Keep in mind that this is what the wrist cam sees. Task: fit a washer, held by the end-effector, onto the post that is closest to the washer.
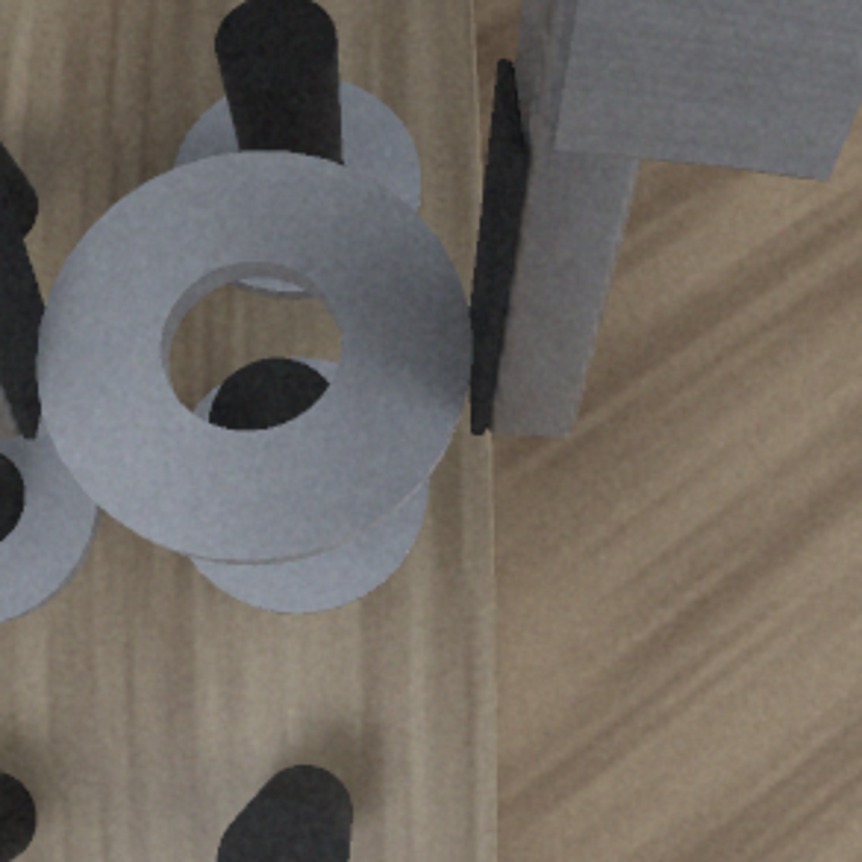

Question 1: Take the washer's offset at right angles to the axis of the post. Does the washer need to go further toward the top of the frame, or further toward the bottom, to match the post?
Further toward the bottom
